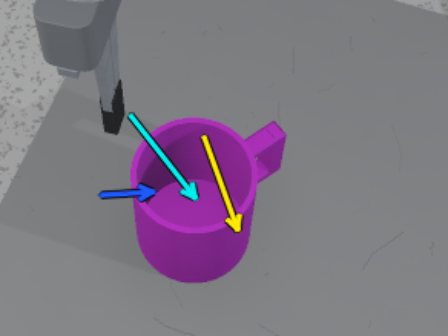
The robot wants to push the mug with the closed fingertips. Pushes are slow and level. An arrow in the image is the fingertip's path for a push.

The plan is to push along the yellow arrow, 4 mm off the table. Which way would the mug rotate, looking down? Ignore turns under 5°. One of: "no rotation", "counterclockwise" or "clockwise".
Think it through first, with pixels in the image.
The push goes from (204, 137) to (237, 229).
In the image, it goes mostly down.
The center of mass is at (201, 200). Projected to the push's height, it's at (201, 220).
The push's line passes right of the center of mass.
Pushing down, right of the center of mass, turns it clockwise.
Answer: clockwise
